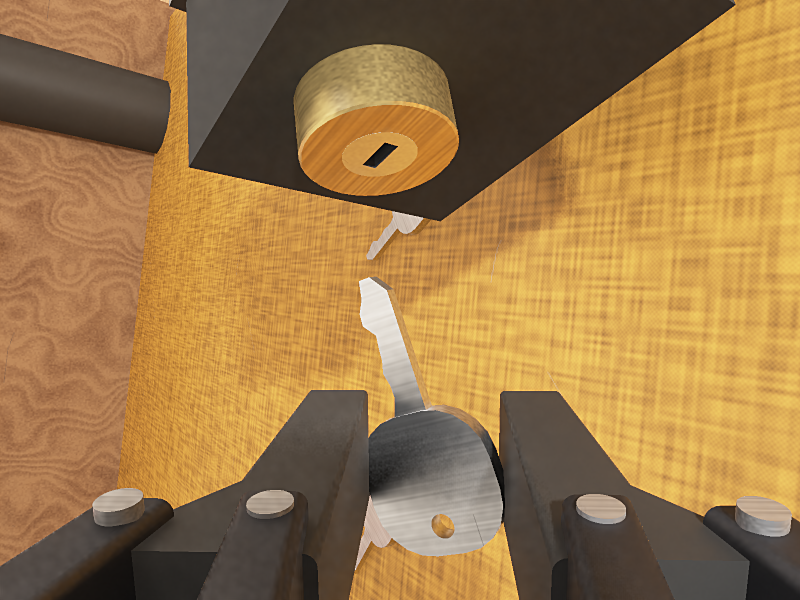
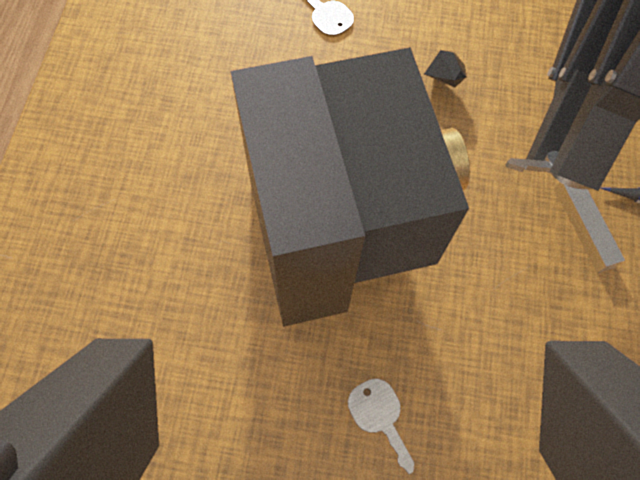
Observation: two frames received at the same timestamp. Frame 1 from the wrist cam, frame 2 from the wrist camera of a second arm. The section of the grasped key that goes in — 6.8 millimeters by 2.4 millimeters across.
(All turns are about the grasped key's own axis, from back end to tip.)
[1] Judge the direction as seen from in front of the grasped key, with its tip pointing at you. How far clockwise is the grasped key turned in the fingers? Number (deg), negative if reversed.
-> +25.4
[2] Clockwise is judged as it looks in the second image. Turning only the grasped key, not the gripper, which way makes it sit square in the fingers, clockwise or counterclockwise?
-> Counterclockwise
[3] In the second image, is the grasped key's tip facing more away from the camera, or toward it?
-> Toward
